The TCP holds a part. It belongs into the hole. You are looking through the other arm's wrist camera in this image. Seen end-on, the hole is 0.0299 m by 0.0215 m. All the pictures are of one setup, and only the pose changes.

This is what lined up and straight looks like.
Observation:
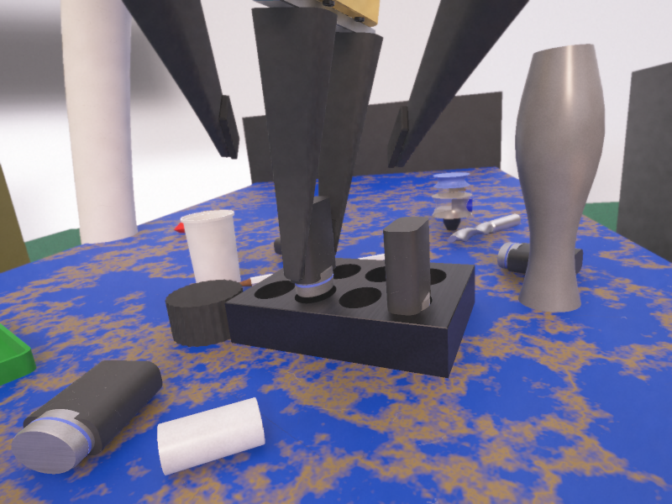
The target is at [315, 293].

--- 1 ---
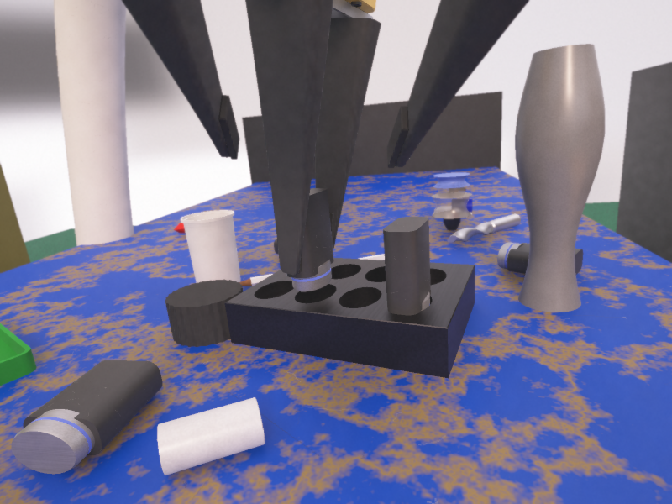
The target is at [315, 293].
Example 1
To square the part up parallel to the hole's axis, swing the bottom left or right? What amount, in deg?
0 deg

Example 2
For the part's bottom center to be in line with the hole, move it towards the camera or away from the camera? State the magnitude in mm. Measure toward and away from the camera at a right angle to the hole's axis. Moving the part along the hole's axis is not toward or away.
away, 5 mm

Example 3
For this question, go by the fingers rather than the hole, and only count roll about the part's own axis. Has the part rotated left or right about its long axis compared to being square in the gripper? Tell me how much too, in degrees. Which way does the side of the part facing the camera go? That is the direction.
0 deg

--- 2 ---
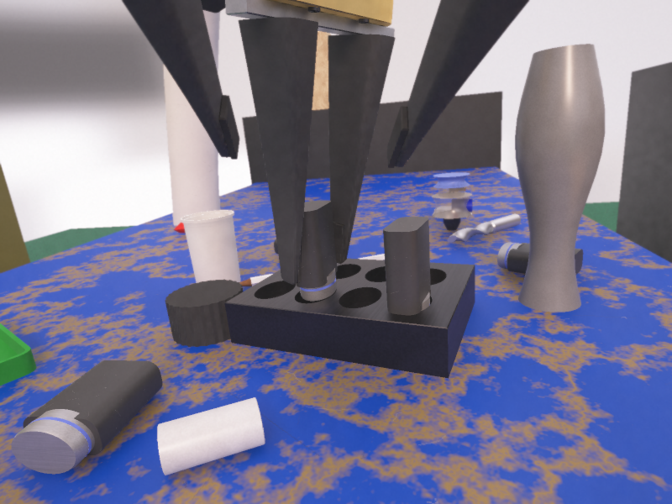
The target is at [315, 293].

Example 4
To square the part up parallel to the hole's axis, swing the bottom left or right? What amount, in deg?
0 deg

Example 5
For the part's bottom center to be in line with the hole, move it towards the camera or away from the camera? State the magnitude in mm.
towards, 1 mm

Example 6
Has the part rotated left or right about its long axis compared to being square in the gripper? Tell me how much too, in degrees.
right, 22 deg

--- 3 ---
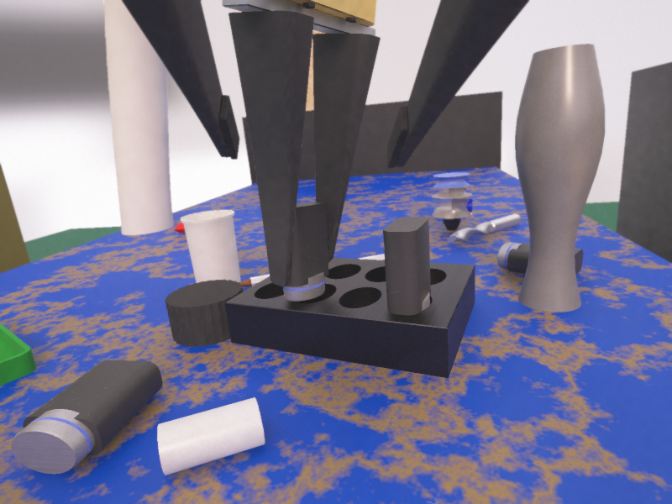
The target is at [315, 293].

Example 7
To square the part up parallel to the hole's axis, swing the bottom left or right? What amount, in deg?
right, 3 deg

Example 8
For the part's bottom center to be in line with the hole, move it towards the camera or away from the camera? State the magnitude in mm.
away, 4 mm

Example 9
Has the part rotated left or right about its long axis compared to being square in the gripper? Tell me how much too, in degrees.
0 deg

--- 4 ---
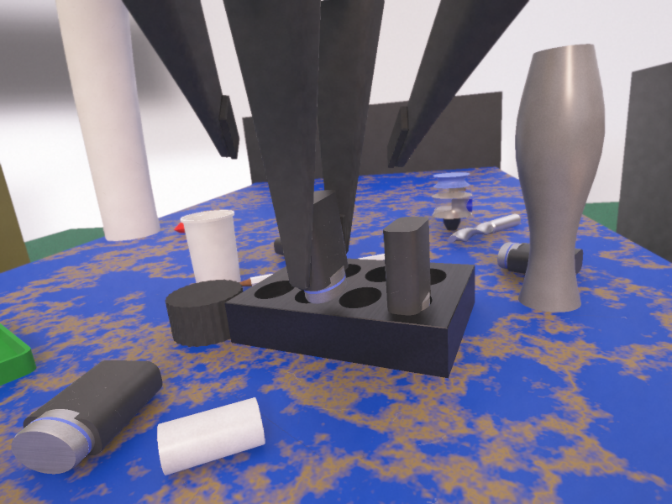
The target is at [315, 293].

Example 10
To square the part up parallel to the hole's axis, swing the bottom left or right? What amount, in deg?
left, 5 deg

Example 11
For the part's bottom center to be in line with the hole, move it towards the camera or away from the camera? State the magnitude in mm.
away, 19 mm

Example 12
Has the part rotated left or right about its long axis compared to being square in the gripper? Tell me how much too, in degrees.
0 deg

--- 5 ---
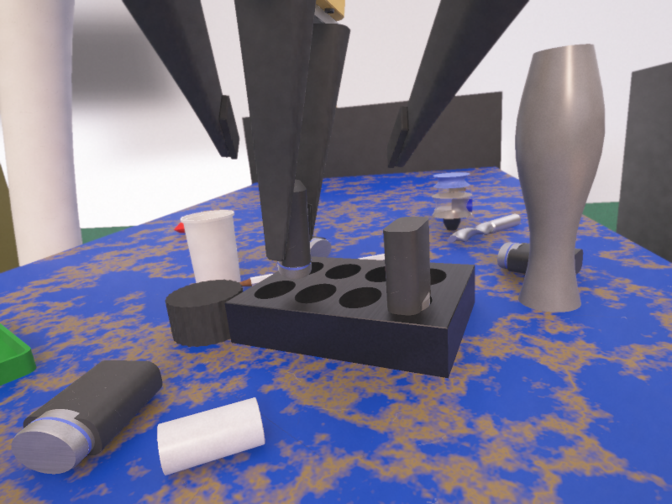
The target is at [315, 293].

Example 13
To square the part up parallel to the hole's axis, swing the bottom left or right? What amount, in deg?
right, 2 deg

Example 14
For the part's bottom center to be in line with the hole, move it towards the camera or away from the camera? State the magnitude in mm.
towards, 11 mm

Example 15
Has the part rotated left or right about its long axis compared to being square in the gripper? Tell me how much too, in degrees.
right, 29 deg

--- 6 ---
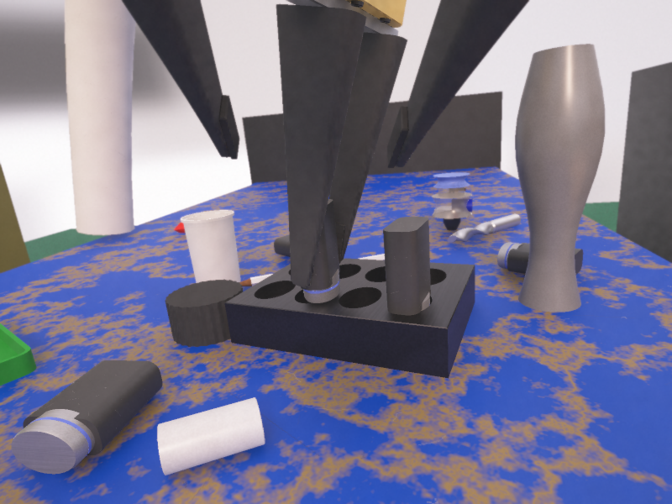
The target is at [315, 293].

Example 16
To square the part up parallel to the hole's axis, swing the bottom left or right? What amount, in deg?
left, 1 deg

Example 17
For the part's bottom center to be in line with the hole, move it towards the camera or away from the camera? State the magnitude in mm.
away, 6 mm

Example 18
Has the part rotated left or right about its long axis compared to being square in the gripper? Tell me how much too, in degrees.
right, 12 deg

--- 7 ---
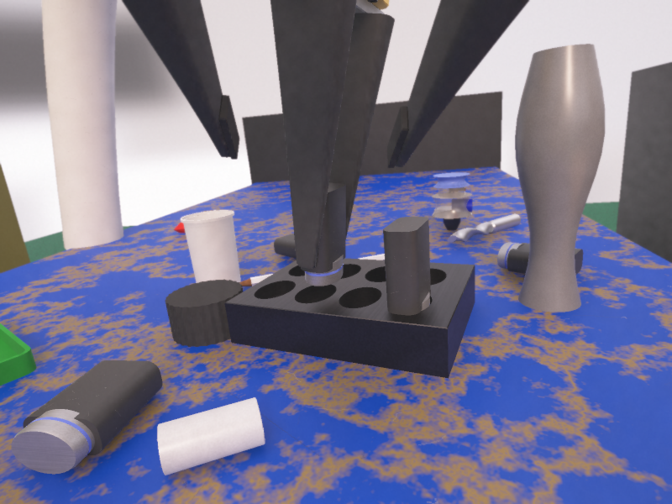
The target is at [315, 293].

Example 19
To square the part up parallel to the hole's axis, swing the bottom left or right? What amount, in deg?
right, 5 deg

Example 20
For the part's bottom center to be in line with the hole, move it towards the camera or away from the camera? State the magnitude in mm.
away, 4 mm

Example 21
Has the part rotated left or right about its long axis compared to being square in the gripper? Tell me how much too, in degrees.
0 deg
